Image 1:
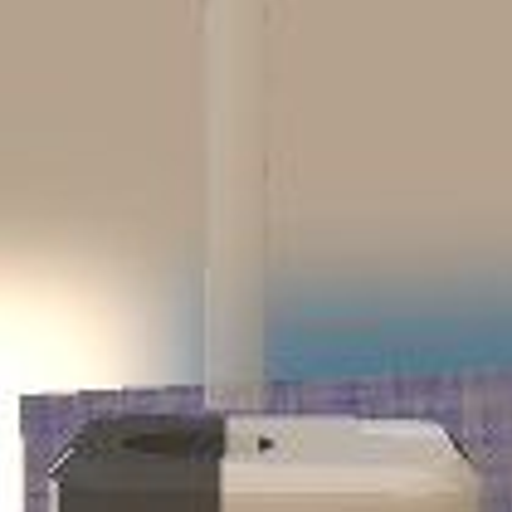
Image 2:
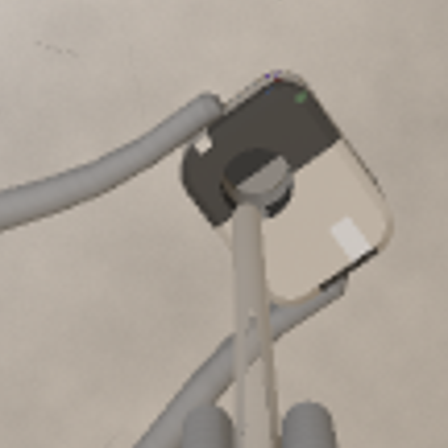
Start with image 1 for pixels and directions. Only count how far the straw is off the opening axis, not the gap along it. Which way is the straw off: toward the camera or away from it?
Toward the camera, 5.0 mm.
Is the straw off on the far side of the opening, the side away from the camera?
No
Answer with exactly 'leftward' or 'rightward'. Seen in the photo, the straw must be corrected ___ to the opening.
leftward
